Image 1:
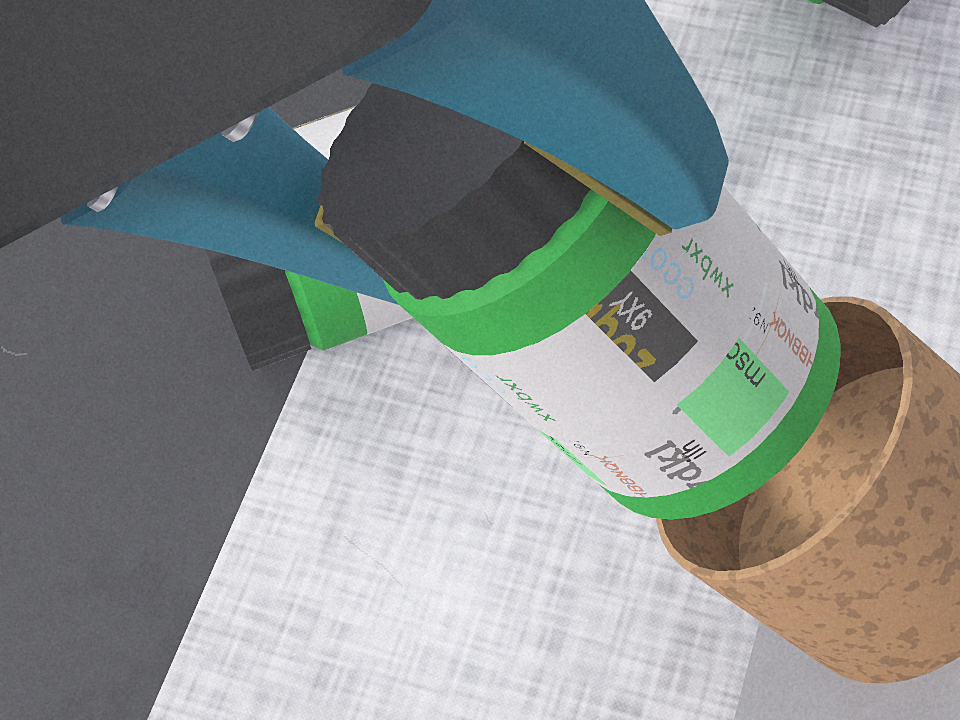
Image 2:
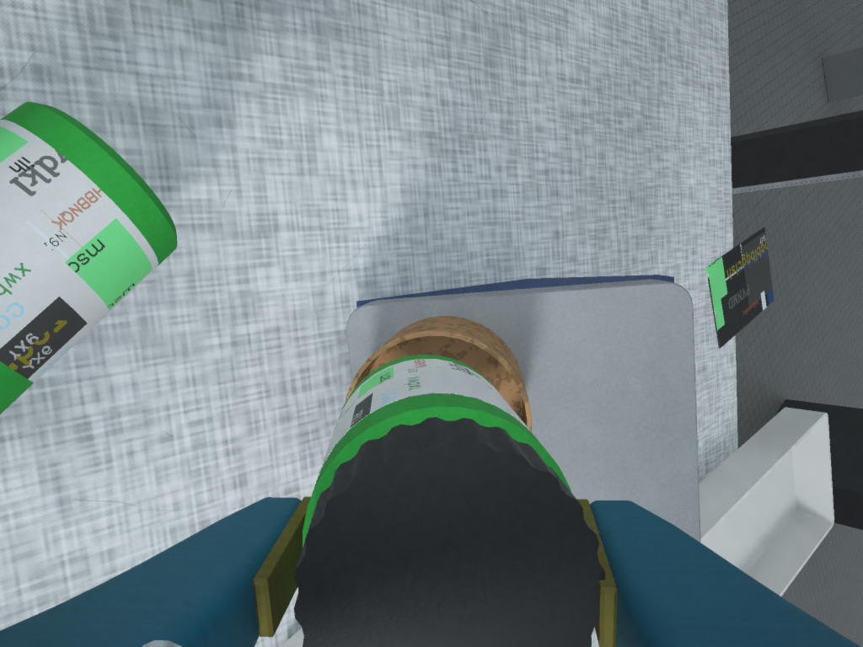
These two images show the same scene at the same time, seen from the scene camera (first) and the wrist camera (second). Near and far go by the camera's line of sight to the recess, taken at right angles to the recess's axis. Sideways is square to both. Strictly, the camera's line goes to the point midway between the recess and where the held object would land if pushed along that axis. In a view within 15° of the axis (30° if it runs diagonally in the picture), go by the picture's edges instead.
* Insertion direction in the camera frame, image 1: [0.72, 0.52, 0.45]
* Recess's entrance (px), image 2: [435, 425]
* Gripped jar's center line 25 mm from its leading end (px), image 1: [625, 305]
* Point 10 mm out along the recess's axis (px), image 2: [432, 437]
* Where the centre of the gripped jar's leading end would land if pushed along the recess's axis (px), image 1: [764, 436]
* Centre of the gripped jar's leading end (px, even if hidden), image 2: [424, 439]
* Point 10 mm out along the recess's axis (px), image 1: [730, 398]
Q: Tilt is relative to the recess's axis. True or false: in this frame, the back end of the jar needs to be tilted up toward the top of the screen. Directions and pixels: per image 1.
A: False
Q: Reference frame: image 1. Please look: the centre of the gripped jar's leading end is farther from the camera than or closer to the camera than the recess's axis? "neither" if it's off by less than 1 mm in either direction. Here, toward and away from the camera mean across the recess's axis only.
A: Farther
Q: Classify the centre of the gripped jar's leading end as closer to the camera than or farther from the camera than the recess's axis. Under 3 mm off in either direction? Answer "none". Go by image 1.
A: none
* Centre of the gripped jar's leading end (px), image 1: [719, 402]
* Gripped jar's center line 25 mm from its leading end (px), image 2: [430, 476]
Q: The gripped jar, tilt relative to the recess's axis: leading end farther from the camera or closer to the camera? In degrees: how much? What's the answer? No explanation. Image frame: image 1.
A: 7 degrees farther
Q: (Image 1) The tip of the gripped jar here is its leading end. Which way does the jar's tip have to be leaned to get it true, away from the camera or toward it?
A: Toward
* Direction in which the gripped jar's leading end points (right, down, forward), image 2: [-0.07, -0.10, 0.99]
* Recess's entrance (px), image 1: [774, 432]
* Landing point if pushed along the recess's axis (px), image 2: [428, 427]
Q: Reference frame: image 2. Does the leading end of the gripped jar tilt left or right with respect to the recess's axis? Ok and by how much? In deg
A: 9 degrees left
